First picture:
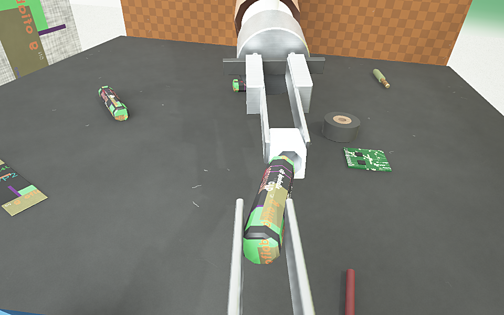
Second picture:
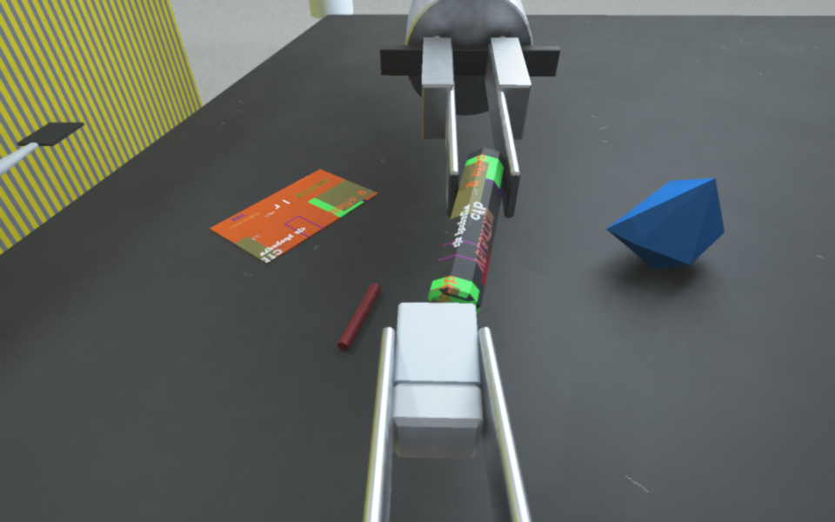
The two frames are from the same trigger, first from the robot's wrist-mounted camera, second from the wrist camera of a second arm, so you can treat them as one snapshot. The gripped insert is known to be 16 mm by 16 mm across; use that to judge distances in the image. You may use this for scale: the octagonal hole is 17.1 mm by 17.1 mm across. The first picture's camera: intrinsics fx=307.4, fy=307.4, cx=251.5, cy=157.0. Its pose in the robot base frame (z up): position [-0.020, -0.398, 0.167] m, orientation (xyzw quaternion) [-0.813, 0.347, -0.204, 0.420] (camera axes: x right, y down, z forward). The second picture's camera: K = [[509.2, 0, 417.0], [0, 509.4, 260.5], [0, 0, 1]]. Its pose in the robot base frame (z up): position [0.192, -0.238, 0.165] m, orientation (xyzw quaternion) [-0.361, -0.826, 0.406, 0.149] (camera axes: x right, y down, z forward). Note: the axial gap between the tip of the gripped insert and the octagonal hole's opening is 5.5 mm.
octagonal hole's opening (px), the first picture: (288, 164)
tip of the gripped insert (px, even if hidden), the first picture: (281, 166)
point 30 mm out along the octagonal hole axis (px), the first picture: (294, 189)
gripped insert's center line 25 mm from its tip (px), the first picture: (275, 187)
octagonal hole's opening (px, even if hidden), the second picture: (436, 325)
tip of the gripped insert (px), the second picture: (452, 308)
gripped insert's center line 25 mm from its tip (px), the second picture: (466, 250)
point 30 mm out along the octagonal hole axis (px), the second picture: (436, 252)
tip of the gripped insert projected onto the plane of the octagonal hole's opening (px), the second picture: (452, 323)
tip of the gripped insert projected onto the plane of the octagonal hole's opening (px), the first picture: (280, 162)
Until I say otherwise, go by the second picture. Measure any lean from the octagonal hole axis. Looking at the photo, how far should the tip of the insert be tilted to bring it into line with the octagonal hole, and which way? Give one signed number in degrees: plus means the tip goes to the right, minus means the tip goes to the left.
12°
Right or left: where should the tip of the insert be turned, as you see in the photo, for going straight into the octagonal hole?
right
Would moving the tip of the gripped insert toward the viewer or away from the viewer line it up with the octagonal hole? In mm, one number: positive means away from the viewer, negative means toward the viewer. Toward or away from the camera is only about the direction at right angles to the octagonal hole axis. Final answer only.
0.7
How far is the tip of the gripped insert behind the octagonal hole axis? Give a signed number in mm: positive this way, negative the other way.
-0.7
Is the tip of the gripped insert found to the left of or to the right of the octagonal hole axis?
right
